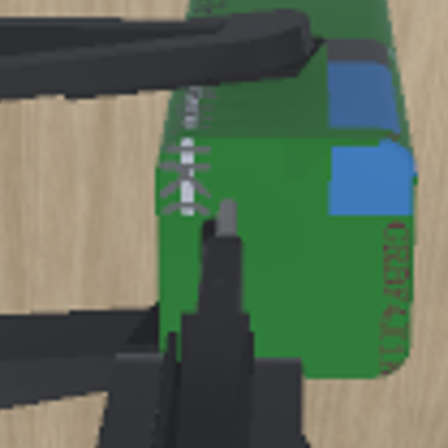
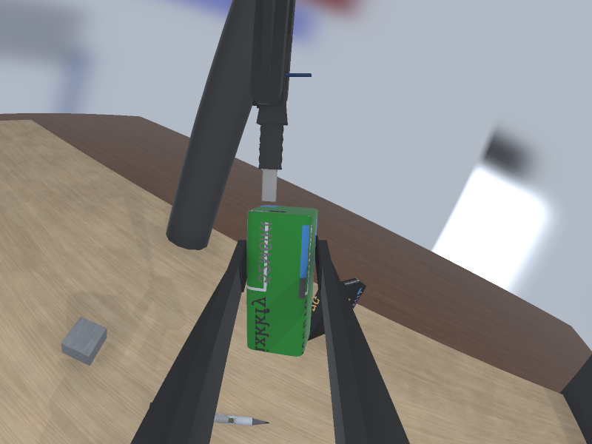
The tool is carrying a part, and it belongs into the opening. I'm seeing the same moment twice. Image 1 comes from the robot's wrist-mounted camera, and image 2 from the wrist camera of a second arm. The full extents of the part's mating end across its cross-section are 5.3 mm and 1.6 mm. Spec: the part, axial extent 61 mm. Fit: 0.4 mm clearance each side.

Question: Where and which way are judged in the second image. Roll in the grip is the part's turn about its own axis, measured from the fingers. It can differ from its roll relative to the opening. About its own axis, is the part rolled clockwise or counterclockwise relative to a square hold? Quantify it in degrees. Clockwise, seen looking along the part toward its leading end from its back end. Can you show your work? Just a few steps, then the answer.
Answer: Across its leading end, its midline runs from (261, 200) to (275, 201)
Square in the fingers, that would run from (261, 200) to (275, 201)
So it's rolled about 0°
So: 0 deg
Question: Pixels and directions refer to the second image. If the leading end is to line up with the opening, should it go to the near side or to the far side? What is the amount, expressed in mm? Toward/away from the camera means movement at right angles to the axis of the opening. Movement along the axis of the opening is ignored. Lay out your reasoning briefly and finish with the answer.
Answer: The second image: leading end at (268, 201), opening at (277, 211)
The first image: leading end at (228, 226), opening at (214, 249)
Let g be the gap along the axis, d the offset away from the second image's camera, and s the offset to the right in the second image
s ≈ -3.1 mm
In the second image it looks 3.6 mm out along the axis: 0.99 g + 0.14 d = 3.6
In the first image it looks 1.0 mm across the axis (right is positive): 0.94 d + 0.35 s = 1.0
Solving: g = 3.3 mm, d = 2.2 mm
So: 2.2 mm to the near side
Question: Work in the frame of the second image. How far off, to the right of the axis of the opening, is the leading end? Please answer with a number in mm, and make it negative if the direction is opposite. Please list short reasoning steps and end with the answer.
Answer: Leading end at (268, 201), opening at (277, 211)
Gap along the axis ≈ 3.3 mm
Pushed straight in, it lands at (268, 210)
Its miss has a component of 8.8 px left
Scale that way ≈ 2.82 px/mm
Offset = 8.8 / 2.82 = 3.1 mm
So: -3.1
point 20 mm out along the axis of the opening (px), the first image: (204, 354)
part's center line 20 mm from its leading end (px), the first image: (219, 331)
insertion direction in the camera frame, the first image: [-0.01, -0.38, 0.92]
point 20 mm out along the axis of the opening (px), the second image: (279, 154)
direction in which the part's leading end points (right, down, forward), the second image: [-0.05, 0.98, 0.17]
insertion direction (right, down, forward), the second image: [-0.05, 0.98, 0.17]
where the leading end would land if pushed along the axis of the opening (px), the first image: (229, 211)
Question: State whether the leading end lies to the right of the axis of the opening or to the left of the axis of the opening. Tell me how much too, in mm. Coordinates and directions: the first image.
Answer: 1.0 mm right
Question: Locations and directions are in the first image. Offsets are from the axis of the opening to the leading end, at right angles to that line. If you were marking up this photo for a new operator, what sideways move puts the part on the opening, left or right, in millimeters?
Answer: Left, 1.0 mm
